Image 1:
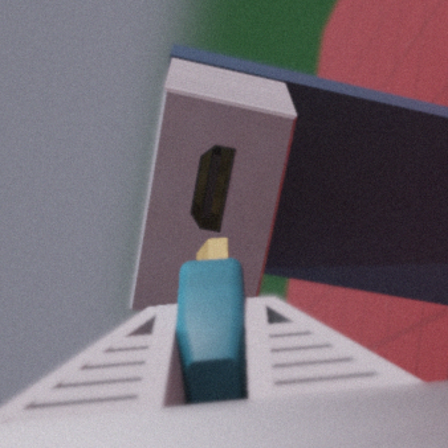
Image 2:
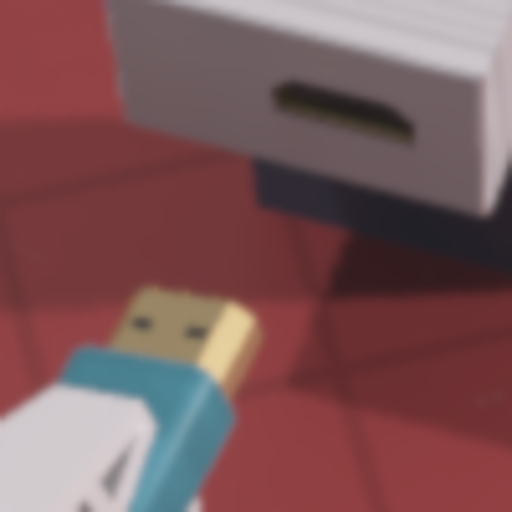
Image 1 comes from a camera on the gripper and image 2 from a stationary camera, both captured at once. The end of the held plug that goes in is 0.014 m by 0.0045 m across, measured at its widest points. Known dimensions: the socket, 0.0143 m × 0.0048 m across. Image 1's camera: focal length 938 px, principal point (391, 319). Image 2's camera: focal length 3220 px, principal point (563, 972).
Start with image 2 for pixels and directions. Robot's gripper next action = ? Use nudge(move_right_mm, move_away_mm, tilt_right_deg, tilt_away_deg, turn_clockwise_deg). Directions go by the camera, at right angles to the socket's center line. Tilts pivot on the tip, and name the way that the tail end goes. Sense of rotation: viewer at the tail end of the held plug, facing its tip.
nudge(5.6, -3.8, 4, -2, 16)
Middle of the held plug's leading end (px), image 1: (216, 281)
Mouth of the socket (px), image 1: (211, 188)
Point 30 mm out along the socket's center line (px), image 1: (210, 247)
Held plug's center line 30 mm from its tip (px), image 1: (216, 392)
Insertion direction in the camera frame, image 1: [-0.17, -0.40, 0.90]
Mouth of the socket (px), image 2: (343, 110)
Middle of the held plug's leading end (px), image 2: (195, 309)
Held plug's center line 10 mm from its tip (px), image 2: (152, 389)
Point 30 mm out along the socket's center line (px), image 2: (242, 347)
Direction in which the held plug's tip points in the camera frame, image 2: [0.37, -0.85, 0.37]
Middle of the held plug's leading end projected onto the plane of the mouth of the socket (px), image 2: (282, 106)
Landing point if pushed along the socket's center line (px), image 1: (216, 226)
